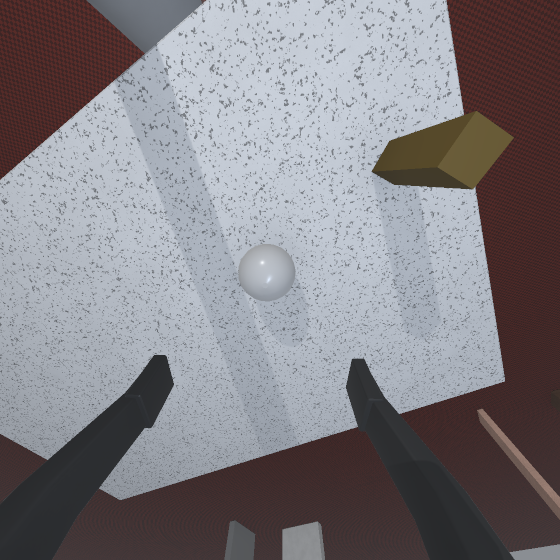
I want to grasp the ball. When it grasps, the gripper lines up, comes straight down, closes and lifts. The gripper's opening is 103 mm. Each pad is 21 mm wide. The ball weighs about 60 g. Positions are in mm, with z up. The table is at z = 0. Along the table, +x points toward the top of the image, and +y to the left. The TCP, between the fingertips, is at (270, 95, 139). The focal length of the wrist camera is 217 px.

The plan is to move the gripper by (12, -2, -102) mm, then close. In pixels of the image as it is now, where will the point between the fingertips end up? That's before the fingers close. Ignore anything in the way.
(270, 278)

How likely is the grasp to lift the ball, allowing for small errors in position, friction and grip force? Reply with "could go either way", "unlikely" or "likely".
could go either way
